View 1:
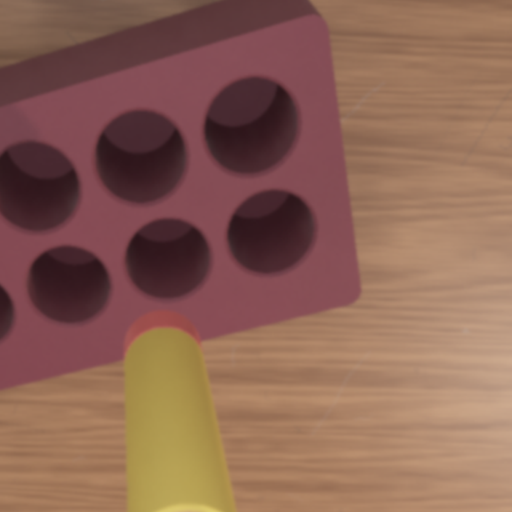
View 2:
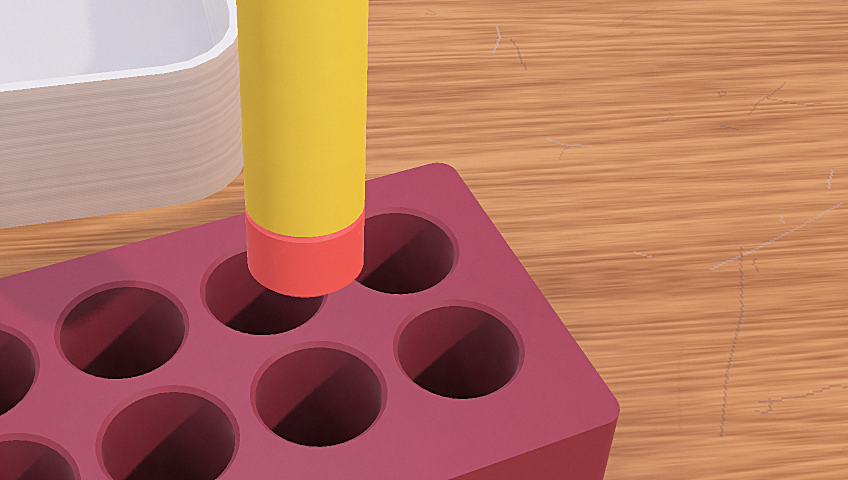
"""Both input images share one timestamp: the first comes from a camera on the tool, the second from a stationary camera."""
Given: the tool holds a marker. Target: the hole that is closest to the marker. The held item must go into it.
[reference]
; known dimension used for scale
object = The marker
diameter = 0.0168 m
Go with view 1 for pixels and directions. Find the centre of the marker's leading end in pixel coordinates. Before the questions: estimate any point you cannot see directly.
(161, 345)
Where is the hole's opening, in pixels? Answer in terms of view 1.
(167, 261)
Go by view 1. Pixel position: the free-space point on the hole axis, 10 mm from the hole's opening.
(169, 279)
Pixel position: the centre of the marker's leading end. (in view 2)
(305, 265)
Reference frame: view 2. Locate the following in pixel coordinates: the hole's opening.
(319, 392)
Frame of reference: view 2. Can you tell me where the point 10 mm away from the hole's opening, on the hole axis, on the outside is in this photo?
(319, 352)
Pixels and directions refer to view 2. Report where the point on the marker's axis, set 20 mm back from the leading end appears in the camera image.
(304, 149)
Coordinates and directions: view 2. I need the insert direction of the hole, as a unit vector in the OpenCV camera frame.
[-0.05, 0.71, 0.70]
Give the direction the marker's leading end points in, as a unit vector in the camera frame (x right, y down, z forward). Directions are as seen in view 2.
[-0.04, 0.80, 0.60]
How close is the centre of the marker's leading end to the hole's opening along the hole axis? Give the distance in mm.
34.3 mm
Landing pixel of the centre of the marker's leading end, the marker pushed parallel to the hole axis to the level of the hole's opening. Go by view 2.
(306, 413)
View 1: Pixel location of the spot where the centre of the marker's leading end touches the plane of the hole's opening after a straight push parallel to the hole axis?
(157, 276)
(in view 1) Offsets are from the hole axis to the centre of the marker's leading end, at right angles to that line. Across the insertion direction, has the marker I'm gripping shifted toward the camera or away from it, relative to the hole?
It has shifted away from the camera.
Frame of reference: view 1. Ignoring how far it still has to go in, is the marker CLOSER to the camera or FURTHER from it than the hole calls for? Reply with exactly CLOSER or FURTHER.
FURTHER
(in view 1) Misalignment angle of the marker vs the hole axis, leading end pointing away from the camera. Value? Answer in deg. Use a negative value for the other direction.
8
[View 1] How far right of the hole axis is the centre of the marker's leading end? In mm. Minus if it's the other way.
-2.8
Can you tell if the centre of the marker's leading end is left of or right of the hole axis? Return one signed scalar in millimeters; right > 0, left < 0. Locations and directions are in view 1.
-2.8
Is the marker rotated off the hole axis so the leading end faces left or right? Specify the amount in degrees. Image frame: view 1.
1° left
